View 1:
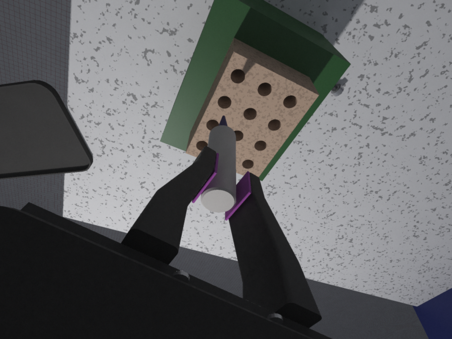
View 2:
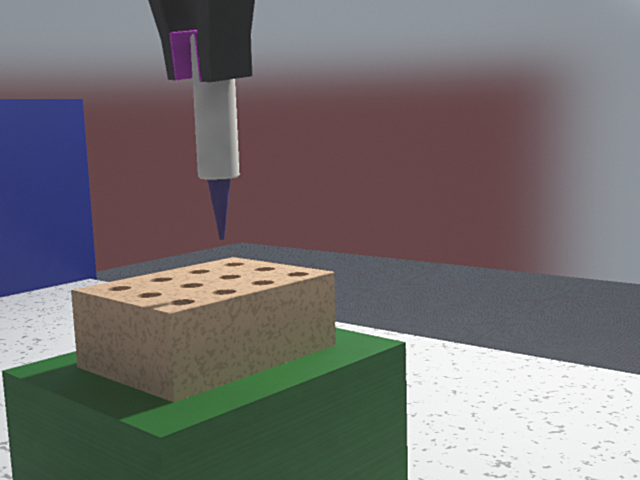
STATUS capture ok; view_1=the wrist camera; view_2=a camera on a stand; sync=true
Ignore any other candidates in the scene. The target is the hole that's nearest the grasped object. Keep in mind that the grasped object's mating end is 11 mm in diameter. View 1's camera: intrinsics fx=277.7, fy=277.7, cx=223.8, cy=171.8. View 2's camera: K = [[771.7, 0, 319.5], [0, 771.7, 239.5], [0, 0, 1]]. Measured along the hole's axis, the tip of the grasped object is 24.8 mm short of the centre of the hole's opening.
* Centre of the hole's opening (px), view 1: [224, 102]
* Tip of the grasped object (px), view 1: [223, 116]
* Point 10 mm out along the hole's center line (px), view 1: [224, 107]
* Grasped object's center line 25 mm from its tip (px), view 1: [222, 133]
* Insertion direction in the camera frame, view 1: [0.03, -0.64, 0.77]
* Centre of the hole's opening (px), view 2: [224, 291]
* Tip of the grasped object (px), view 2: [221, 239]
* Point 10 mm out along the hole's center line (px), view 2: [223, 271]
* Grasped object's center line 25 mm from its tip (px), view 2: [219, 186]
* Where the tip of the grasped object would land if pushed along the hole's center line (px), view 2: [224, 291]
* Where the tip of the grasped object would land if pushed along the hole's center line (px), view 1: [224, 102]
